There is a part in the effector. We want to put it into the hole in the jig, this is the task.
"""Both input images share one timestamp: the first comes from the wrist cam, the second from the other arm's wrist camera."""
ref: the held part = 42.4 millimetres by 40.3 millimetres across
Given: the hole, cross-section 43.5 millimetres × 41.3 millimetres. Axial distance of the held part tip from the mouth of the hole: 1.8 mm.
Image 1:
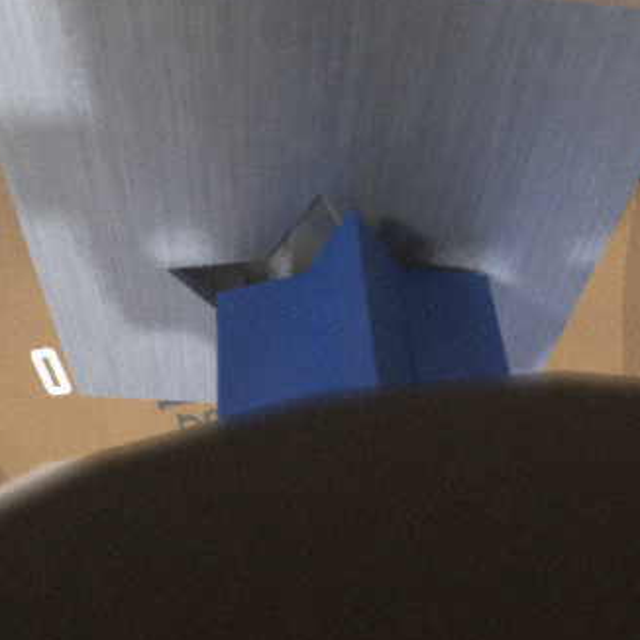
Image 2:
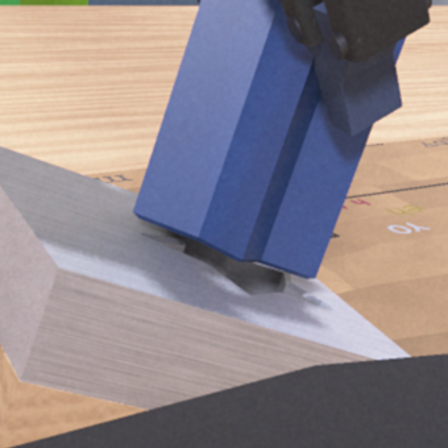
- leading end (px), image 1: [351, 310]
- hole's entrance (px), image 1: [312, 312]
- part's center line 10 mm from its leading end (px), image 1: [357, 358]
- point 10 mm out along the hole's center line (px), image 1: [311, 359]
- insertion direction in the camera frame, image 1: [0.00, -0.87, 0.49]
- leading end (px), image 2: [220, 244]
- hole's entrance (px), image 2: [239, 265]
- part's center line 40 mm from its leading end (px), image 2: [283, 63]
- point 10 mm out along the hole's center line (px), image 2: [256, 222]
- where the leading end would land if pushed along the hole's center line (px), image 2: [217, 252]
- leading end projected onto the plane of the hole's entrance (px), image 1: [351, 301]
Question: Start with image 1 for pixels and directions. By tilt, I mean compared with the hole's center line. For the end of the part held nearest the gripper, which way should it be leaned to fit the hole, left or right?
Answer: left
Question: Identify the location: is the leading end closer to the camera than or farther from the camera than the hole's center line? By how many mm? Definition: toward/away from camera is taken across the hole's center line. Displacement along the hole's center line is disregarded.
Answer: closer, 2.6 mm
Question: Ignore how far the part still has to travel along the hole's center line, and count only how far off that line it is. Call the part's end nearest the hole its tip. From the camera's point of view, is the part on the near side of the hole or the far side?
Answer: The near side.
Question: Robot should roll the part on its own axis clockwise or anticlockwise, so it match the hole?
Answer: clockwise
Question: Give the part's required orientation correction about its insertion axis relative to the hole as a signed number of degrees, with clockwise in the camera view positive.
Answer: 5°
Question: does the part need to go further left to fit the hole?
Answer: yes
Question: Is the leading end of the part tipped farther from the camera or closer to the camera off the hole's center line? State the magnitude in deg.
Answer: closer, 1 deg
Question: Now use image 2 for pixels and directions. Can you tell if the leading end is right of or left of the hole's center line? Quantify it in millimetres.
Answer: left, 5.6 mm
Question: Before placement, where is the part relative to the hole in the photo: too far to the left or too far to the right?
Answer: It's too far to the left.
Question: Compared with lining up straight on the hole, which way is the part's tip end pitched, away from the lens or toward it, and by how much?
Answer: Toward the lens, 5°
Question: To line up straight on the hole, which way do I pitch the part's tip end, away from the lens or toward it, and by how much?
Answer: Away from the lens, 5°
